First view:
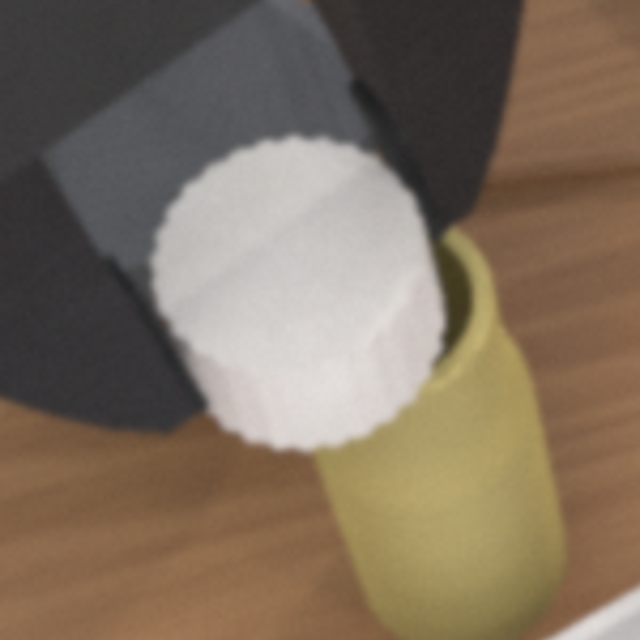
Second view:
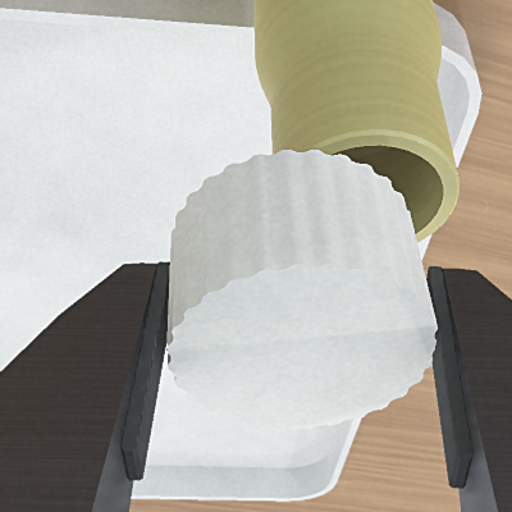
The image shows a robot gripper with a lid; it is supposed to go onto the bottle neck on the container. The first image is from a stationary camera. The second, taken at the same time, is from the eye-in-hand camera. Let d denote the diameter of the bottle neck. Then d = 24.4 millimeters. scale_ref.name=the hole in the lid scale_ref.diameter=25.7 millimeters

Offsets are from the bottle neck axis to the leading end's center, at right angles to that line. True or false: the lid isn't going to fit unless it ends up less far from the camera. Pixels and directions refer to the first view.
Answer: False

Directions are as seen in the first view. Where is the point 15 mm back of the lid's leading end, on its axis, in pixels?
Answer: x=291, y=265

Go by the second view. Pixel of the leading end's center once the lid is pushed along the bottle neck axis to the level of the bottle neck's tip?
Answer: x=290, y=205

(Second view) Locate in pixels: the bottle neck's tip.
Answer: x=366, y=201

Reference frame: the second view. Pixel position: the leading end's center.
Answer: x=292, y=242

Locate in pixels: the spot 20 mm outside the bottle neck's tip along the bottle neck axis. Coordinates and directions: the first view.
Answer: x=367, y=227

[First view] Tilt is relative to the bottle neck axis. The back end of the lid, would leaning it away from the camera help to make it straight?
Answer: No

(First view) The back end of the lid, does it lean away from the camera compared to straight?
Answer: Yes

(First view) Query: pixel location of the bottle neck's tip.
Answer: x=389, y=303

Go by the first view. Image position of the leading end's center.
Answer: x=313, y=331

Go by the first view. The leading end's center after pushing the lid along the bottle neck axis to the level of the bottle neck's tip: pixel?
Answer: x=320, y=354

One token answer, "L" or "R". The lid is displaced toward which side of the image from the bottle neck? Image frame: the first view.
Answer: L

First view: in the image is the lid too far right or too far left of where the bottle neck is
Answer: too far left

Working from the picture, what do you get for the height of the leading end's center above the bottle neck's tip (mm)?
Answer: 6.4 mm

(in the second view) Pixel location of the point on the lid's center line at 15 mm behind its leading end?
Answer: x=301, y=336

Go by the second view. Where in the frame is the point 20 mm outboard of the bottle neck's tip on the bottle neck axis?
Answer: x=383, y=327
